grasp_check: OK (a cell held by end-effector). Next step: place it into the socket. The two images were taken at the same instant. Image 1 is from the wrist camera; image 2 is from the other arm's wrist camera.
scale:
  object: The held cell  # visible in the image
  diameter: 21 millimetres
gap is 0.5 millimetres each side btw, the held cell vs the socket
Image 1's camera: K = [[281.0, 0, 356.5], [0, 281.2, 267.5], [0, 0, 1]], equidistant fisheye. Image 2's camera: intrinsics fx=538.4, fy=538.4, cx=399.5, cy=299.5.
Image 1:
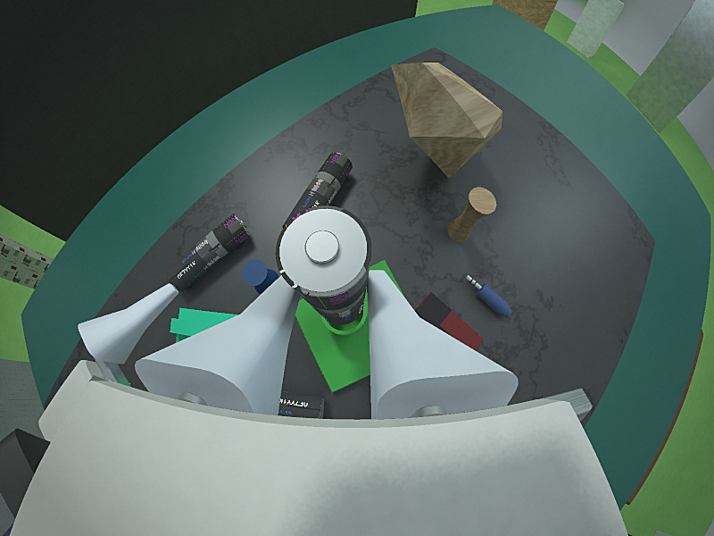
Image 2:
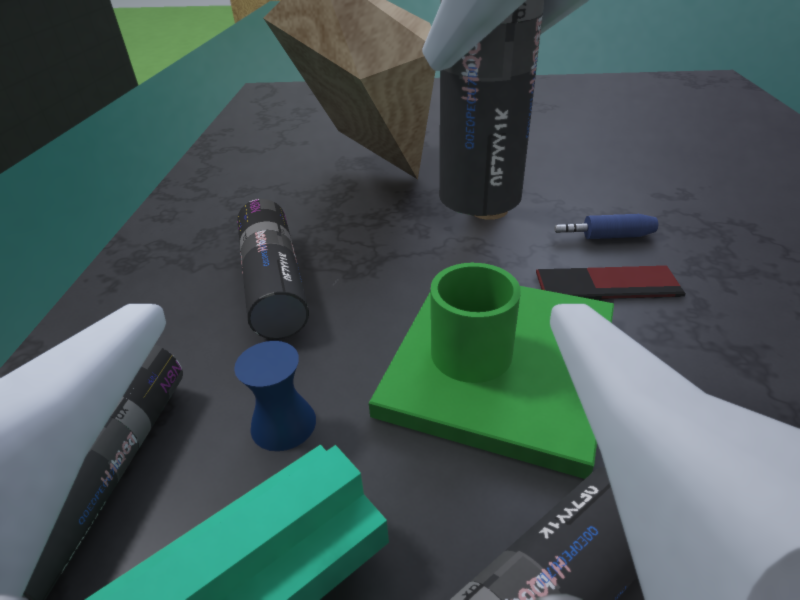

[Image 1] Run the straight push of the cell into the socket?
Yes. It's lined up and straight, so guide it straight in.
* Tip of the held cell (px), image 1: (340, 302)
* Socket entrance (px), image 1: (343, 311)
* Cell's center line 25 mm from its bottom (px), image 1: (337, 290)
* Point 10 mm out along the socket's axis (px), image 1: (342, 308)
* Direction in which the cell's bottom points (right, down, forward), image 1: [0.00, 0.28, 0.96]
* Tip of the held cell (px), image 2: (480, 196)
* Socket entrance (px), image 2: (475, 288)
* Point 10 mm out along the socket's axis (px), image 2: (477, 259)
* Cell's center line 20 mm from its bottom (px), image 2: (484, 119)
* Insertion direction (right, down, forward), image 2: [0.04, 0.78, 0.62]
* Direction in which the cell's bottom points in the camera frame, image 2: [0.04, 0.78, 0.62]
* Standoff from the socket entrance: 29 mm
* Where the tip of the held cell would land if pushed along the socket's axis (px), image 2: (474, 287)
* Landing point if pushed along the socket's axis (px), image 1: (343, 310)
